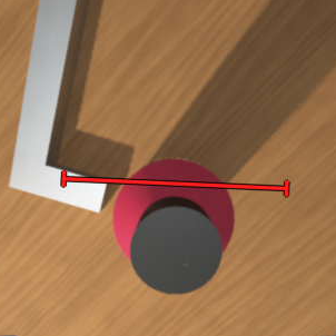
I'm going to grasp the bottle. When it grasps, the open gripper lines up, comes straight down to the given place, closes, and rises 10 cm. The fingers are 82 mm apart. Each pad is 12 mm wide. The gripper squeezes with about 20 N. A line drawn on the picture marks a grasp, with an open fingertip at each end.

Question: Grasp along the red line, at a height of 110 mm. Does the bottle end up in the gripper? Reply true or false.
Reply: false
